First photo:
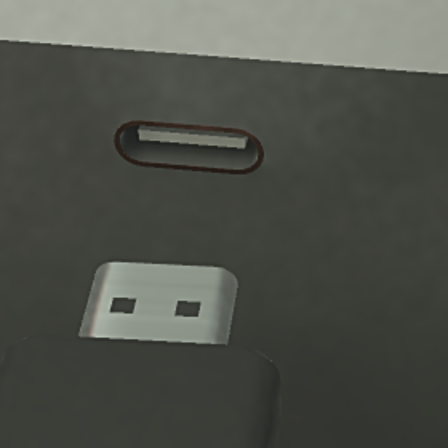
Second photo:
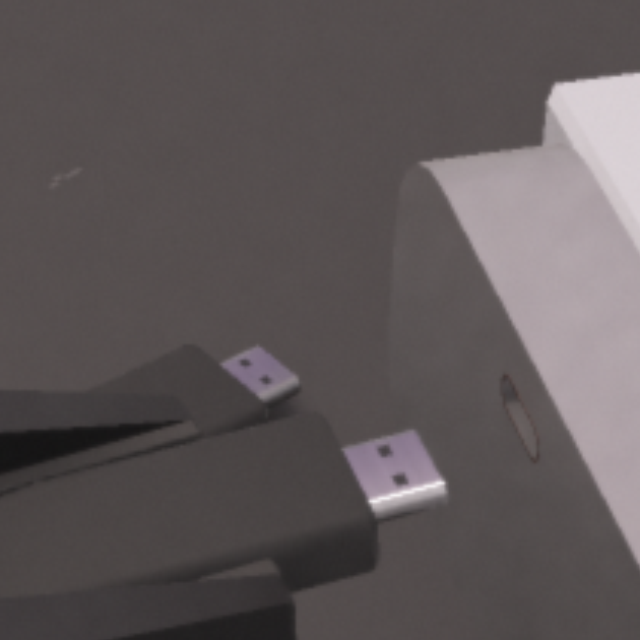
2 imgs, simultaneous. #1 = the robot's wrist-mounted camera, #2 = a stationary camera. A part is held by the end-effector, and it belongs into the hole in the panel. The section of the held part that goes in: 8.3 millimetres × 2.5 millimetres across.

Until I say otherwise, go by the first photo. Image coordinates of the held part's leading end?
(167, 276)
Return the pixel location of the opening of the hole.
(188, 147)
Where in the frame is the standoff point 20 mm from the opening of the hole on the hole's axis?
(100, 403)
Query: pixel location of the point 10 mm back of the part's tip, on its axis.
(134, 424)
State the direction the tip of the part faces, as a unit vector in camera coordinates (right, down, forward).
[0.07, -0.54, 0.84]
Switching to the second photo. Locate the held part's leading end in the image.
(431, 466)
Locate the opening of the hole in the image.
(520, 417)
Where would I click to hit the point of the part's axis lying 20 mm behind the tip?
(194, 529)
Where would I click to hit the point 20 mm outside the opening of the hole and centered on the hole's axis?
(279, 455)
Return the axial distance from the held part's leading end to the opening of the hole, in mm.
7
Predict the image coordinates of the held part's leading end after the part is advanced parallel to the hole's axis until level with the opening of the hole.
(517, 453)
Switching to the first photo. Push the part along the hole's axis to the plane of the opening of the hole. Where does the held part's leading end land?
(194, 192)
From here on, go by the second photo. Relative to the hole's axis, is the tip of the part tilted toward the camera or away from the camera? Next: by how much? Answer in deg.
1° toward
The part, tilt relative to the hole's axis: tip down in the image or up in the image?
Up
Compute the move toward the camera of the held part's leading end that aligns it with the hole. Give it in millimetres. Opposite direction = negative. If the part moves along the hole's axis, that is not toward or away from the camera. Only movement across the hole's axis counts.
2
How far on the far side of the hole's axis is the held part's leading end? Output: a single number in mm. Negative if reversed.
2
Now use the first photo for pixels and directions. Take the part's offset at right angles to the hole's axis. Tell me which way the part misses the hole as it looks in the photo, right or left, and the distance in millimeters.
Right, 1 millimeter
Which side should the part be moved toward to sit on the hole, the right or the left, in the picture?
left
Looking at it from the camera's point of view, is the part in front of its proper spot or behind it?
behind
